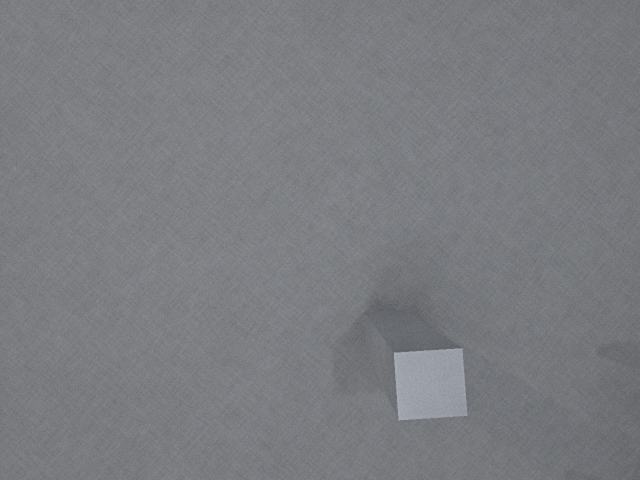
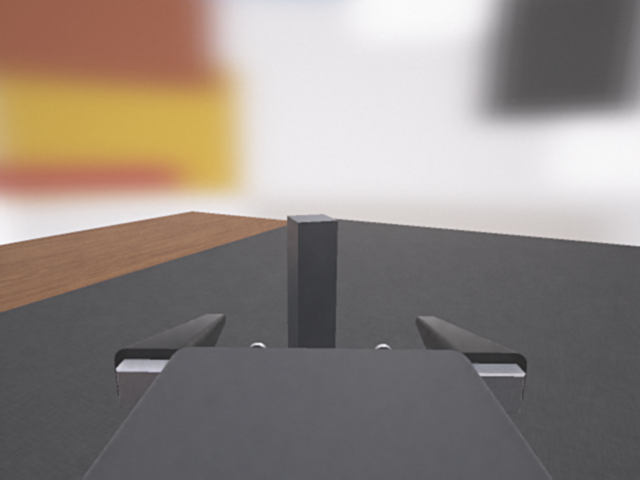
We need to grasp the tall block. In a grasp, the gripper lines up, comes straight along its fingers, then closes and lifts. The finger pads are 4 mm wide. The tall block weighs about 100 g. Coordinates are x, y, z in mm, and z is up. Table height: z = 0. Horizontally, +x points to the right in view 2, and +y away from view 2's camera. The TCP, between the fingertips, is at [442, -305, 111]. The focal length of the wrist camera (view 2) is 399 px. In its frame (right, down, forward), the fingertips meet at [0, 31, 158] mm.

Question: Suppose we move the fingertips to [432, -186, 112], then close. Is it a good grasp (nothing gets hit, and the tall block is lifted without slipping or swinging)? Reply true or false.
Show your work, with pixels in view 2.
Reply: Open fingertips: [250, 247] and [360, 248]
Their height above the table: 112 mm
Way in: clear.
Between the pads: nothing. They close 5 mm short of it.
Answer: false

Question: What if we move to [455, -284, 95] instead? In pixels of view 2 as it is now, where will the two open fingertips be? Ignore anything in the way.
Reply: [267, 333] and [432, 335]

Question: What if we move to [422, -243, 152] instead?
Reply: [212, 197] and [355, 199]

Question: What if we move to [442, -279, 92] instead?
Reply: [240, 334] and [400, 336]

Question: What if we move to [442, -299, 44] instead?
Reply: [235, 453] and [403, 456]
